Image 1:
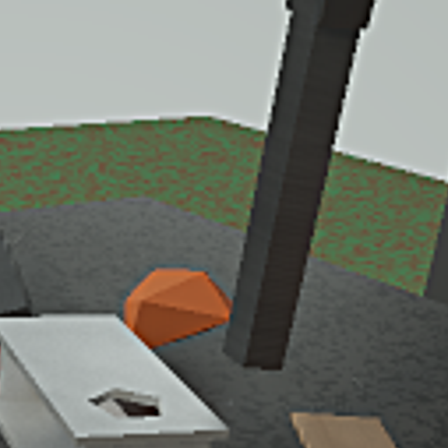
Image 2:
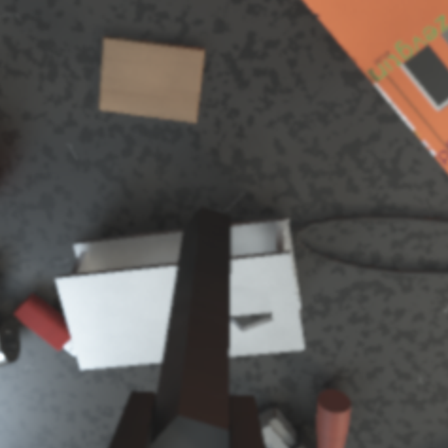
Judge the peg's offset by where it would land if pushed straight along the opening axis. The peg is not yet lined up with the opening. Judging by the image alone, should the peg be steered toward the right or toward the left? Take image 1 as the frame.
Toward the left

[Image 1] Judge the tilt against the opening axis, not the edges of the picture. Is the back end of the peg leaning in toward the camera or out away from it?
toward

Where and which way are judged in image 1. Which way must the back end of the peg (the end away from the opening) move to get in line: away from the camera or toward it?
Away from the camera

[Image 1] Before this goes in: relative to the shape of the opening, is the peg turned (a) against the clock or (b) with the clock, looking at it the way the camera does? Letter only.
b

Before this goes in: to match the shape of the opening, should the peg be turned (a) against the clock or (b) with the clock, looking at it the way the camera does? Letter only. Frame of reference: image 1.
a

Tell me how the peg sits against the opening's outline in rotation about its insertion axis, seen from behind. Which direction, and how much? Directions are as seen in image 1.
Clockwise, 10 degrees

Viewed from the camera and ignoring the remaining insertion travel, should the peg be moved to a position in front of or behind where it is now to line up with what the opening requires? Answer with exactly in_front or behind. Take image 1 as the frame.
in_front

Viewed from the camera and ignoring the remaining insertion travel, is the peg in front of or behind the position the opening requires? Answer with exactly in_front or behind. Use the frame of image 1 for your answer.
behind

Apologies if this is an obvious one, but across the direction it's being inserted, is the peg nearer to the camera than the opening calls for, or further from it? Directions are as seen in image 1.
further

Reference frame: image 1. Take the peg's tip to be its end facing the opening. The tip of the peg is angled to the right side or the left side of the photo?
It is angled to the left side.

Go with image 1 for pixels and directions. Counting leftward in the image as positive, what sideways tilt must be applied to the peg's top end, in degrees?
2°
